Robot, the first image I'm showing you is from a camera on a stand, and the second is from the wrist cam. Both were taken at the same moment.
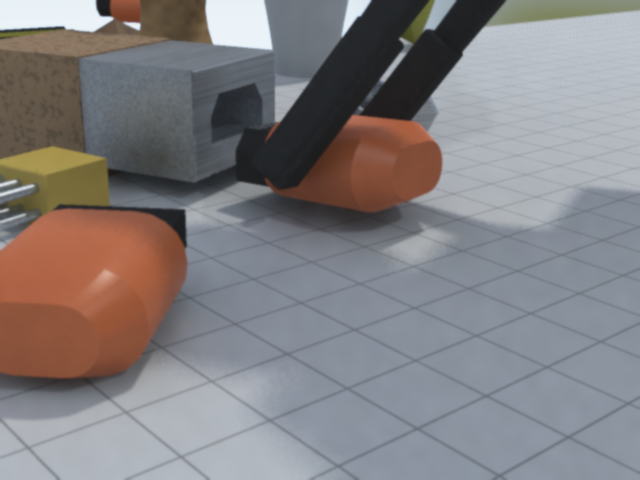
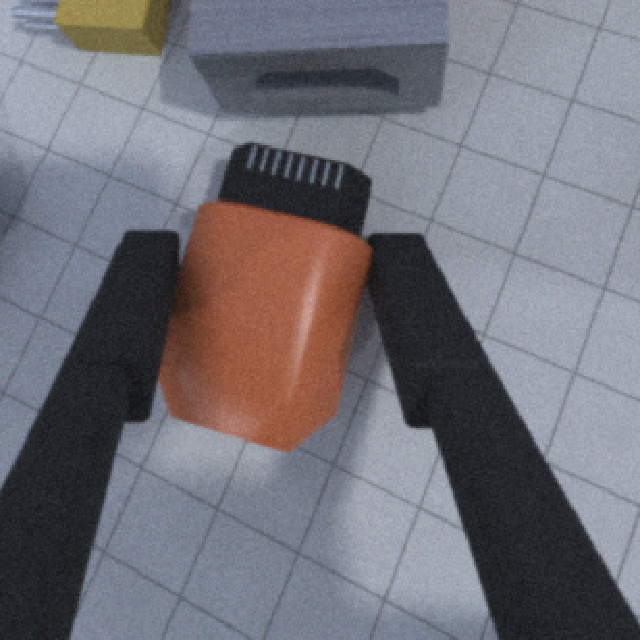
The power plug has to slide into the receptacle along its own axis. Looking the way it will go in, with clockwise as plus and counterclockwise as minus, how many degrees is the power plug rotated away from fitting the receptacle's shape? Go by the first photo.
+2°
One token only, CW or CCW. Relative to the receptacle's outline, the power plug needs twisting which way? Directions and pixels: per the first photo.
CCW
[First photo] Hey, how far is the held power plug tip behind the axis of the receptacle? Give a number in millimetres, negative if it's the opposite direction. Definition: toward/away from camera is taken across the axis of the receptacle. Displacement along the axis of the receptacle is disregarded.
-2
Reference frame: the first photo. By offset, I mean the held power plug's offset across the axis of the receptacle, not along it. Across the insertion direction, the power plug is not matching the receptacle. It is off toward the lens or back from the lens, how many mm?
Toward the lens, 2 mm.
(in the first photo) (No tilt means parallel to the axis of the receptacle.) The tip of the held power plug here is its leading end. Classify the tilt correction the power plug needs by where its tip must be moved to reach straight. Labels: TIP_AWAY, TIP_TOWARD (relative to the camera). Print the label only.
TIP_TOWARD
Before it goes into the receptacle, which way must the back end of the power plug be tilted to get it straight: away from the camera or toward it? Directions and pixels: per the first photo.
The back end must be tilted 14° away from the camera.
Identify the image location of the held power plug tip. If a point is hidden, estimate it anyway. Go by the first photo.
x=269, y=148
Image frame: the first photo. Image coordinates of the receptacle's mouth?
x=237, y=113
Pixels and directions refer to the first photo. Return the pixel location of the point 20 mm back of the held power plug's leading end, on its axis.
x=341, y=158
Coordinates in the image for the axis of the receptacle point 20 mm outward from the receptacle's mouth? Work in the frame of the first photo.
x=318, y=123
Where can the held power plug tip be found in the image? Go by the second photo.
x=301, y=164
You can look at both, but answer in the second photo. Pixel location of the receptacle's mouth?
x=322, y=84
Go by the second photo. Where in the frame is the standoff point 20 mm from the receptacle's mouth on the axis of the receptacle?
x=322, y=222
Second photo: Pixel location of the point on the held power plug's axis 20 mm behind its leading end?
x=266, y=296
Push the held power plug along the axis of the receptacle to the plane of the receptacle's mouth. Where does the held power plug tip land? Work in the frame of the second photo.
x=302, y=99
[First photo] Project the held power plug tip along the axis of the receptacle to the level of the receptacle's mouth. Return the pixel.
x=229, y=142
